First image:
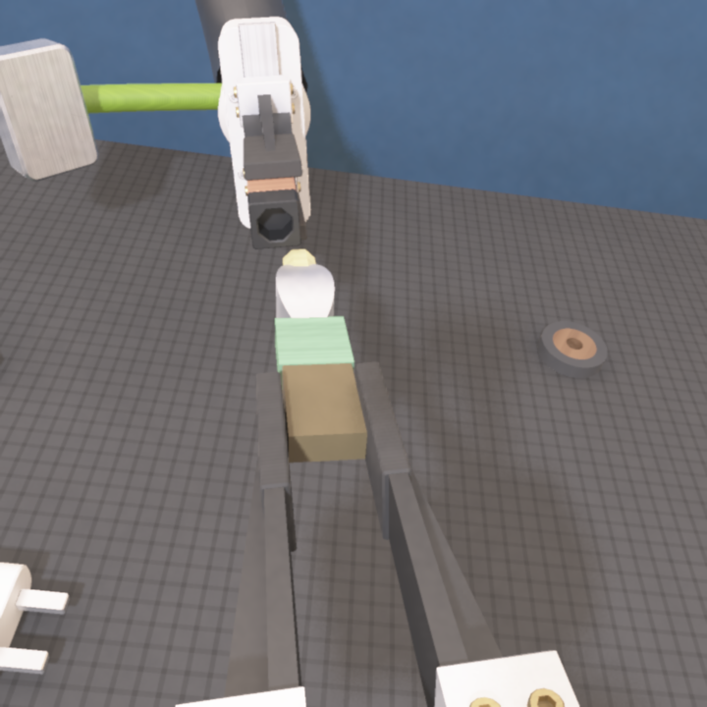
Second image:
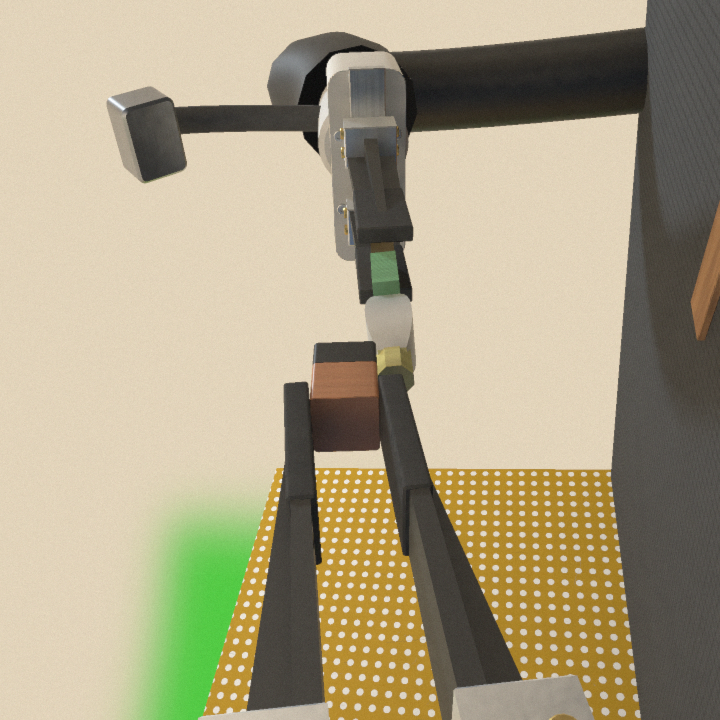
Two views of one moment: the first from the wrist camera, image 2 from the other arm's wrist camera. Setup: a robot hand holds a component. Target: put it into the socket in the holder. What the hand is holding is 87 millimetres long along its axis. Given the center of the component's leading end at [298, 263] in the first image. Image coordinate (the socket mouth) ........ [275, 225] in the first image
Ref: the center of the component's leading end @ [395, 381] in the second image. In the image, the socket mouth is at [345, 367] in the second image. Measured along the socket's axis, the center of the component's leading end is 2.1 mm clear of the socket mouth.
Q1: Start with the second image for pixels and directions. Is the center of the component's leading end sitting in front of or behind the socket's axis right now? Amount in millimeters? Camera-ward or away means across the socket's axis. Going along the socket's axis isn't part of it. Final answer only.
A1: 6 mm behind
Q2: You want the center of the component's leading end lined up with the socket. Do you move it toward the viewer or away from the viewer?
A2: toward
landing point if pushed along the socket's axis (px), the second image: [395, 385]
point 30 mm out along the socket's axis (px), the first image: [280, 271]
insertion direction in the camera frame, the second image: [0.01, 0.54, -0.84]
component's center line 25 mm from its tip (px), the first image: [304, 303]
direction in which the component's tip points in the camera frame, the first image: [-0.14, -0.56, 0.81]
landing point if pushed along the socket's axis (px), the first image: [298, 260]
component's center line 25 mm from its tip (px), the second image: [390, 332]
